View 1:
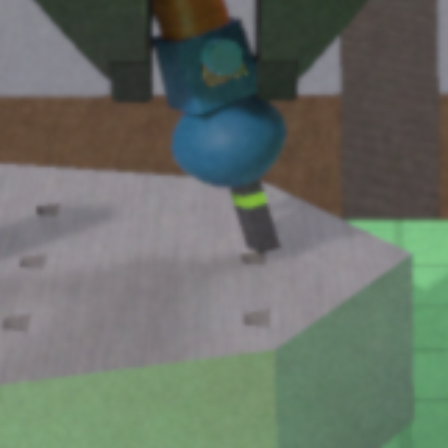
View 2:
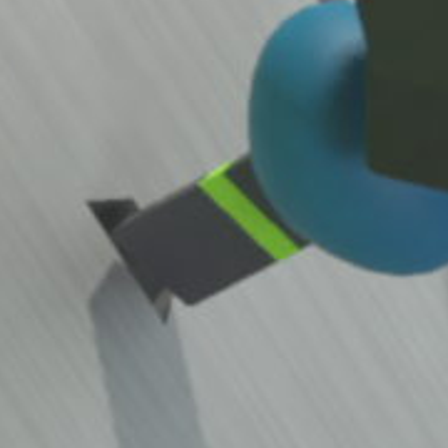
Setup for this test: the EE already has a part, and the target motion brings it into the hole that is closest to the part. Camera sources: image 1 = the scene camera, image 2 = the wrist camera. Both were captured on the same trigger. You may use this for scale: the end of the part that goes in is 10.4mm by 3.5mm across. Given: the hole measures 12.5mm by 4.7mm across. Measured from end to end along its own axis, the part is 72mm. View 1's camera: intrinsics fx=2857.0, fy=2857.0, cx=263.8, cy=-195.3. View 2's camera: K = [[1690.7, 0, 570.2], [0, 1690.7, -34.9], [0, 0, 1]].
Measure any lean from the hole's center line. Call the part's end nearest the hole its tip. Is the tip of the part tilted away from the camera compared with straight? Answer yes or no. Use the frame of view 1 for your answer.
yes
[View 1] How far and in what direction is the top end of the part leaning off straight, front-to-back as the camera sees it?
2° toward the camera
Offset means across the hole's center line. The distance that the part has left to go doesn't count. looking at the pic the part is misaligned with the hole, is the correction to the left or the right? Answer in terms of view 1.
to the left
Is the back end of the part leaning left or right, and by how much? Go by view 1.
Left, 16°
